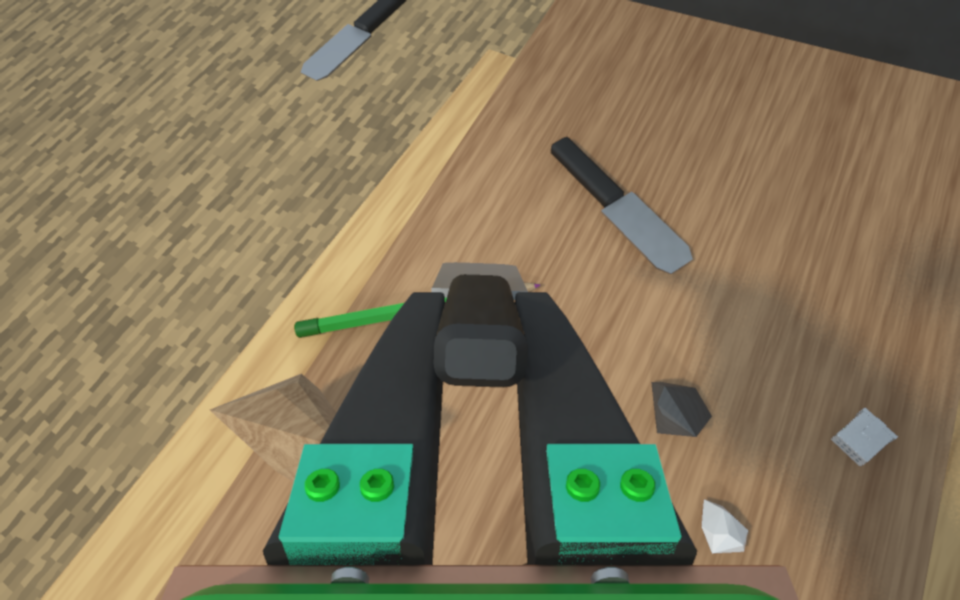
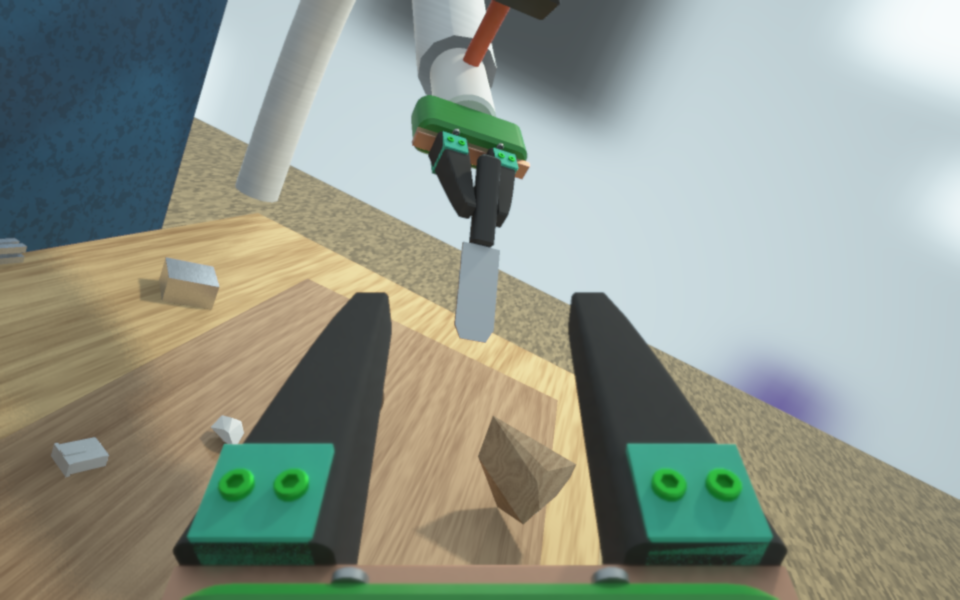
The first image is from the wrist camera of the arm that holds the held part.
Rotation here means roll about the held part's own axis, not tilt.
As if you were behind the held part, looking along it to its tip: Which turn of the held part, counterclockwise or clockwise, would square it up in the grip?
Counterclockwise
